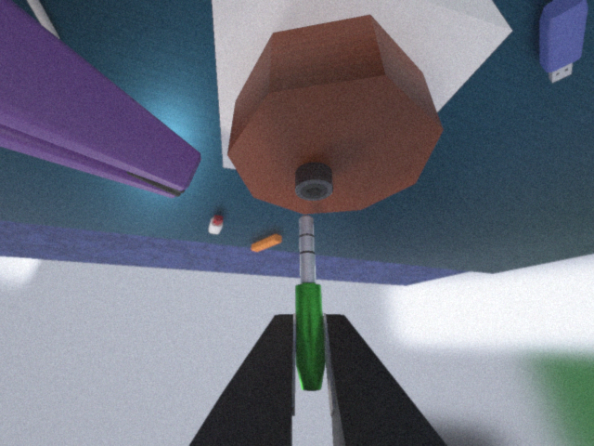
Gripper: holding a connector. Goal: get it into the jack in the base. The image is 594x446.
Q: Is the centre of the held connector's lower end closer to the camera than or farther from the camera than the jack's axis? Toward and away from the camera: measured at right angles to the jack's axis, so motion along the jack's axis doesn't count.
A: farther

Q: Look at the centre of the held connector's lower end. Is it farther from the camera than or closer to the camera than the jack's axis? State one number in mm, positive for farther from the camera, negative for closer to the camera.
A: 3.5

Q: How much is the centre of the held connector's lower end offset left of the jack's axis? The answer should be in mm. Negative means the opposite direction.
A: 4.0

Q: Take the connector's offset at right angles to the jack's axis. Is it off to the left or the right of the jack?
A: left
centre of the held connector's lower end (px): (306,217)
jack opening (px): (314,191)
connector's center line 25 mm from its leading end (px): (307,273)
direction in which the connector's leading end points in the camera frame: [-0.01, -0.91, 0.42]
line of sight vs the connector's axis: 64°
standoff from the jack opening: 11.2 mm
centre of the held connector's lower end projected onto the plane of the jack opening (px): (305,195)
